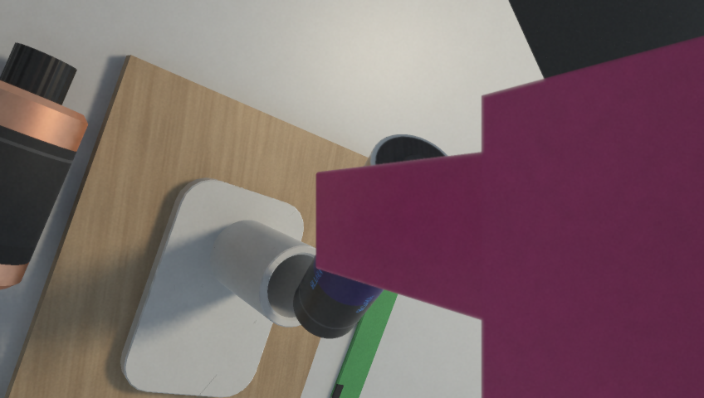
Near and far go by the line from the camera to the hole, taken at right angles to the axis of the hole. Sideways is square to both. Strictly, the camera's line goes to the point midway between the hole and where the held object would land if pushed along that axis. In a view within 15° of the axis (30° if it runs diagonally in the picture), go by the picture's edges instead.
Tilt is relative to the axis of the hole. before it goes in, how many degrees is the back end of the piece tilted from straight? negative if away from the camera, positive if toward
+36°
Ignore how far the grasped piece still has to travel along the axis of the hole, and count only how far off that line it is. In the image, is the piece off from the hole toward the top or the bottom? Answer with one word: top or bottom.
bottom
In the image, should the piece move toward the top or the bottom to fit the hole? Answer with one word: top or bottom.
top
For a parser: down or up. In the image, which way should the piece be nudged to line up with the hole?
up
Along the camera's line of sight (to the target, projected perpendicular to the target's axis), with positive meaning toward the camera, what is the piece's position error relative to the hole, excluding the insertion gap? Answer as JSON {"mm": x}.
{"mm": -1.5}
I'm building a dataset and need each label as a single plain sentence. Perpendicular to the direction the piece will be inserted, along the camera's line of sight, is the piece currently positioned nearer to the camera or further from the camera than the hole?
It is positioned further from the camera.
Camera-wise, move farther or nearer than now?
Nearer
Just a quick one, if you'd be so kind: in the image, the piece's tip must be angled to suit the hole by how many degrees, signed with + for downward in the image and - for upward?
-29°
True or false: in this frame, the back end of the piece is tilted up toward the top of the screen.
True
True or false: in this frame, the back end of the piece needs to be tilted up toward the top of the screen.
False
